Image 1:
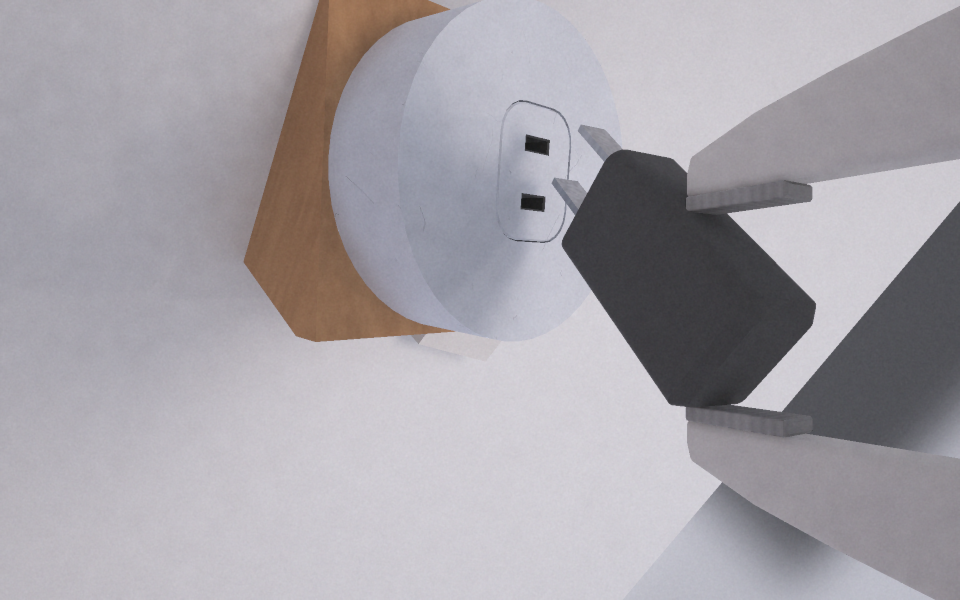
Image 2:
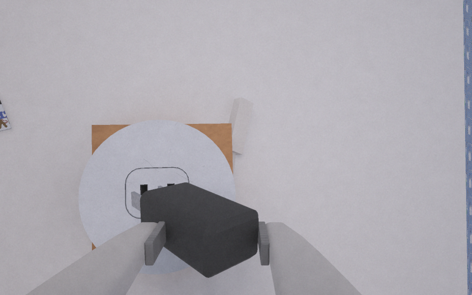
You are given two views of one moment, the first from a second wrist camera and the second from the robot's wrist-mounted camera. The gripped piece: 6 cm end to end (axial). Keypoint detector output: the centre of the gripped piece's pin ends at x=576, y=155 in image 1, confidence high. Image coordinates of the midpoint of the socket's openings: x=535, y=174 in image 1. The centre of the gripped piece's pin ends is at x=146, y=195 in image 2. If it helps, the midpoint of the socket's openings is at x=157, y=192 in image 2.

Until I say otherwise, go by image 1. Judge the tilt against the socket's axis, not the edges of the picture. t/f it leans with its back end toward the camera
true

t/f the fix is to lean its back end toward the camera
false

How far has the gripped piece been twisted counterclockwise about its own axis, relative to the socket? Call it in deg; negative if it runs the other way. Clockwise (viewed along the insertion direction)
3.9

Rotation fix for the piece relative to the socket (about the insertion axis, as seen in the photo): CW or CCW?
CW

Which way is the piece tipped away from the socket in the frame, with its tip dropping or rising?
rising

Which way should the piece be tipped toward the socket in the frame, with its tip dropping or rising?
dropping

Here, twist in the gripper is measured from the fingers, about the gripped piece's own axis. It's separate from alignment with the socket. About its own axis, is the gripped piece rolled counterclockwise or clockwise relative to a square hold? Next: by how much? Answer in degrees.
clockwise, 1.9 degrees

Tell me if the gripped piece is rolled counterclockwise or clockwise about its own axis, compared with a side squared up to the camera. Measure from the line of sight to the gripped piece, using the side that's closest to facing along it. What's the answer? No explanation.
counterclockwise
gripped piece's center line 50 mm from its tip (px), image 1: x=712, y=320
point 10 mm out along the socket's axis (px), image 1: x=571, y=173
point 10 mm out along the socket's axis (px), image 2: x=154, y=194
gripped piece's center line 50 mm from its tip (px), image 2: x=217, y=233
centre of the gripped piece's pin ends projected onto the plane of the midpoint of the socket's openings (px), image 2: x=150, y=193
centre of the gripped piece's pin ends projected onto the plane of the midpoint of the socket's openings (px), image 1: x=535, y=157

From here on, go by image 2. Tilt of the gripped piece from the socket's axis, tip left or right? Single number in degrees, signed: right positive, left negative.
-36.5

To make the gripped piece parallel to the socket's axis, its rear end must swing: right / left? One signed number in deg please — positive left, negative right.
36.5

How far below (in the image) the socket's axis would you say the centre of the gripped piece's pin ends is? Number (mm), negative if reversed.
0
